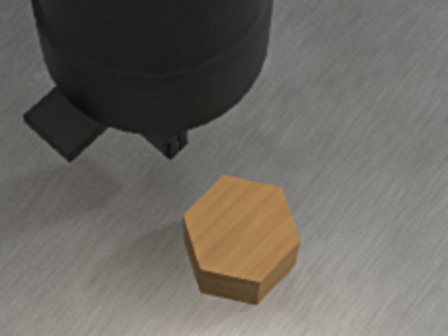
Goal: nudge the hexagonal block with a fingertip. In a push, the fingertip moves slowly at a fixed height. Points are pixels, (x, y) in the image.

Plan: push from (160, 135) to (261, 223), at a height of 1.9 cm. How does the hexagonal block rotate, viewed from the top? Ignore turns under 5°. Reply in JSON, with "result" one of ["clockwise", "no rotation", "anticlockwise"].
{"result": "clockwise"}
